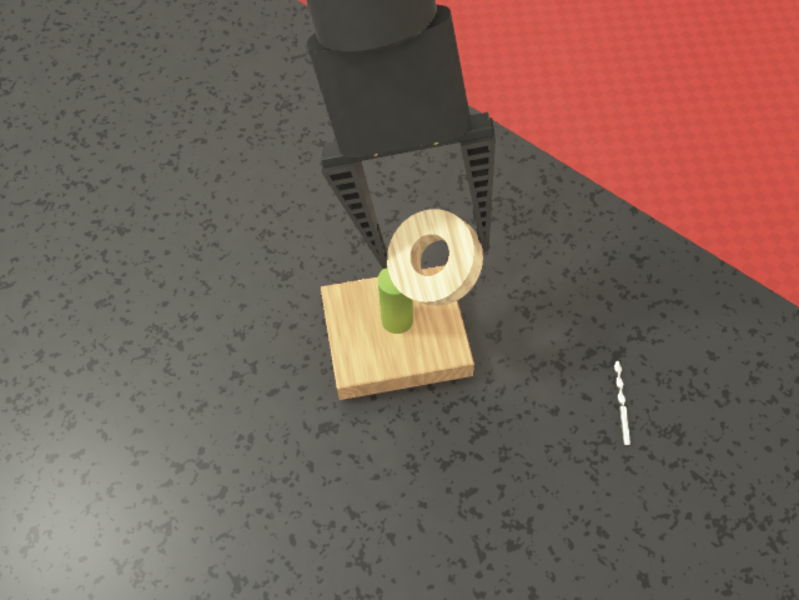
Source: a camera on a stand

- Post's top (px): (395, 279)
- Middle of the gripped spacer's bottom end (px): (439, 260)
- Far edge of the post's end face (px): (395, 265)
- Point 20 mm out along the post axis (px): (394, 262)
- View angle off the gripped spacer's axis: 26°
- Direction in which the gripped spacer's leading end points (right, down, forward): [0.43, 0.17, 0.89]
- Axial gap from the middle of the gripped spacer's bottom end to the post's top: 15.9 mm
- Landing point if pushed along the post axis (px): (439, 274)
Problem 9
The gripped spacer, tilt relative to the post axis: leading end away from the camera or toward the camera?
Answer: Away
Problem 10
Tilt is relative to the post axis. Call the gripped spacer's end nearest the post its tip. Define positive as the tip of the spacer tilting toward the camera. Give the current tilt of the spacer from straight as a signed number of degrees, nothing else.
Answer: -21
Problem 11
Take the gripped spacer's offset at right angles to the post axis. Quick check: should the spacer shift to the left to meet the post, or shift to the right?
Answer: It should shift to the left.
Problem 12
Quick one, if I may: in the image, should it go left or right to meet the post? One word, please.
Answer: left
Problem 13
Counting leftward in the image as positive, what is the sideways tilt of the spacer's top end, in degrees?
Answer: 24°
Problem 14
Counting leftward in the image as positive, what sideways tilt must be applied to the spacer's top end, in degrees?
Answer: -24°
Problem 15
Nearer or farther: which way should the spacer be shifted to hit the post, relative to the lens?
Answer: Nearer
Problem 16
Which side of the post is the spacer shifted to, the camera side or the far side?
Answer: The far side, 3.3 mm.
